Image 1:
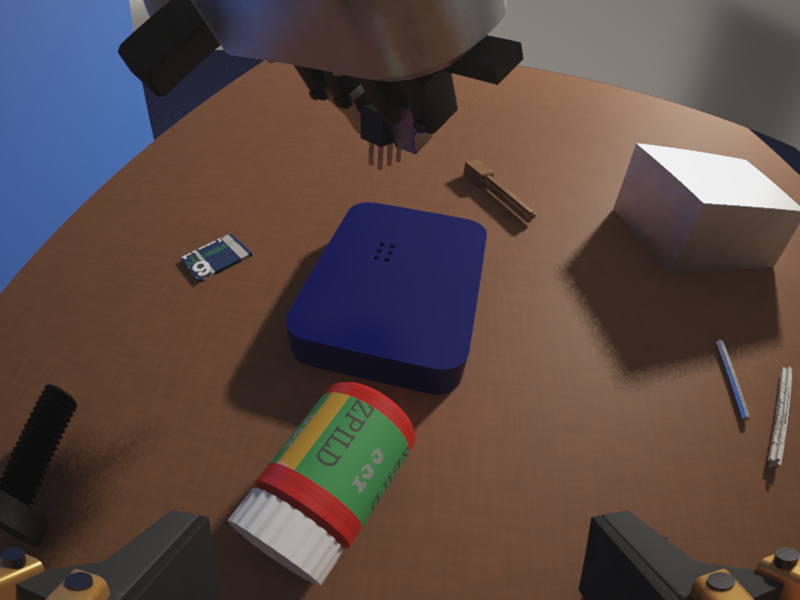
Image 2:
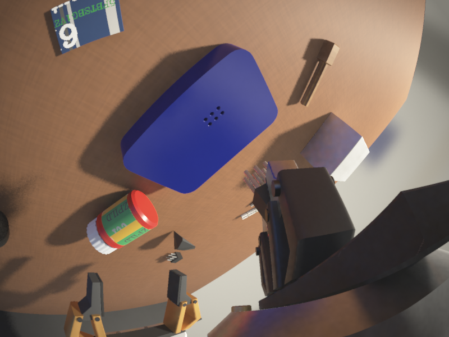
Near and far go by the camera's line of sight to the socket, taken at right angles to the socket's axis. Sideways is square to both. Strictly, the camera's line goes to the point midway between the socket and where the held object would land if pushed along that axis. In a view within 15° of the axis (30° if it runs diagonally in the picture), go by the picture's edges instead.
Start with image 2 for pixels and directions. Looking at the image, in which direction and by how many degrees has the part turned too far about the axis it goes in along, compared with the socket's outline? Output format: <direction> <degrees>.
clockwise 30.2
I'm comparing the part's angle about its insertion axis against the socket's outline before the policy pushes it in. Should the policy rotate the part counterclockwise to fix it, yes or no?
Yes.
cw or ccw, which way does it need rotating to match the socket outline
ccw
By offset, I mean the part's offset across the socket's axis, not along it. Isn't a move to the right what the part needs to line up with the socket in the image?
Yes
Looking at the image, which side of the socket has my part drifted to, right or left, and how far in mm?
Left, 2.4 mm
